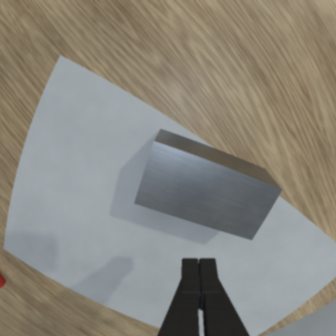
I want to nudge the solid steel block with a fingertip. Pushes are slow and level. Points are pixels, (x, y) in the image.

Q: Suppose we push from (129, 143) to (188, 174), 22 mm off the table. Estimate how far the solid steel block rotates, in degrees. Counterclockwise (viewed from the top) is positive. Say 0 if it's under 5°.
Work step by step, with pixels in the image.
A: In the image, it goes mostly right.
The center of mass is at (206, 183).
The push's line passes through the center of mass.
Pushing right, through the center of mass, slides it with almost no turn.
Answer: 0
